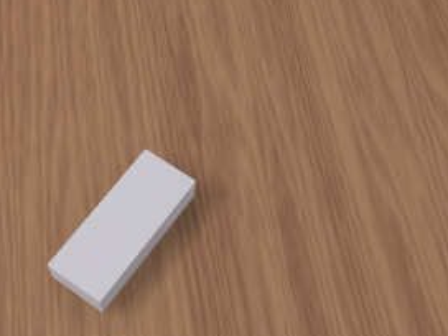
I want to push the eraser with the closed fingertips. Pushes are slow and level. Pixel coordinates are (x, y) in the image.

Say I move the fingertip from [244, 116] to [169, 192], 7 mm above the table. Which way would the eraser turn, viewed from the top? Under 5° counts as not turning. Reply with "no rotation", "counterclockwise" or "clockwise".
no rotation
